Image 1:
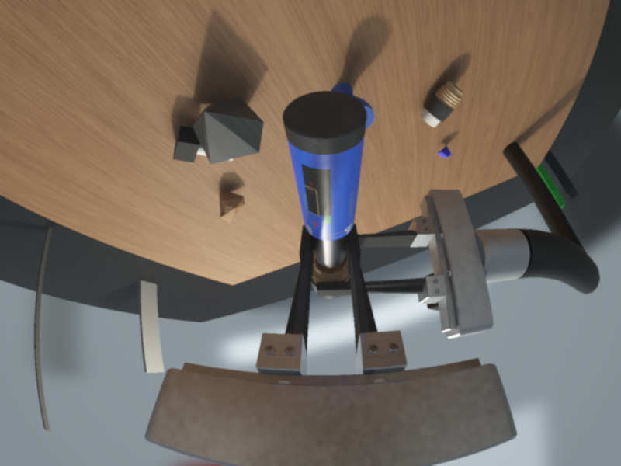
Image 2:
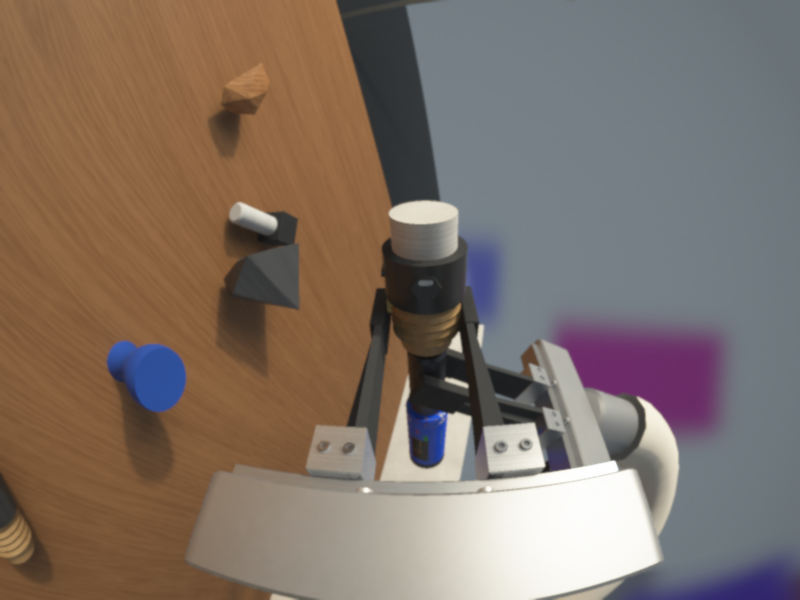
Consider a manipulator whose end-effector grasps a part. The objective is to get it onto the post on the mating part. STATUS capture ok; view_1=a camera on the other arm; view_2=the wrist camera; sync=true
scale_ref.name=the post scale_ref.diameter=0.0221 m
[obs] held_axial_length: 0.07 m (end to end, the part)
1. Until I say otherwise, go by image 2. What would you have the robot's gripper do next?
It's lined up and straight, so push it straight on.
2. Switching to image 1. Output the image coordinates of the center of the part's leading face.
(330, 258)
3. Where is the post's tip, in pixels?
(330, 254)
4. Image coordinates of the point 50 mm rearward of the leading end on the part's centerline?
(330, 277)
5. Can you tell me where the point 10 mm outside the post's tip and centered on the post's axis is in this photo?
(330, 259)
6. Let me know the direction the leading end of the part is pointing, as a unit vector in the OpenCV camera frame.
[-0.08, -0.47, -0.88]
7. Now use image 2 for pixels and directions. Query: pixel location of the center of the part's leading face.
(426, 338)
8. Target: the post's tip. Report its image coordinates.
(426, 348)
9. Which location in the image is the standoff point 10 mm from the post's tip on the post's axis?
(426, 334)
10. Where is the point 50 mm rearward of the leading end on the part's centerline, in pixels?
(424, 254)
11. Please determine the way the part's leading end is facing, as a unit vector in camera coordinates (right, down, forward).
[0.06, 0.82, 0.57]
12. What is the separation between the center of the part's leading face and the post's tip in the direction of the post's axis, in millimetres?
7.3 mm
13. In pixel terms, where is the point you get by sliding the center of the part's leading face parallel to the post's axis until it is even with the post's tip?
(426, 348)
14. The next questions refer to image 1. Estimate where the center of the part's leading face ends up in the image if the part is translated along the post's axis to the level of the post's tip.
(330, 254)
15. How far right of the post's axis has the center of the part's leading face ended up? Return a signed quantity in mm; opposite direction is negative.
0.4
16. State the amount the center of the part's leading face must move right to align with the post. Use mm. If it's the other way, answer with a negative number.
-0.4
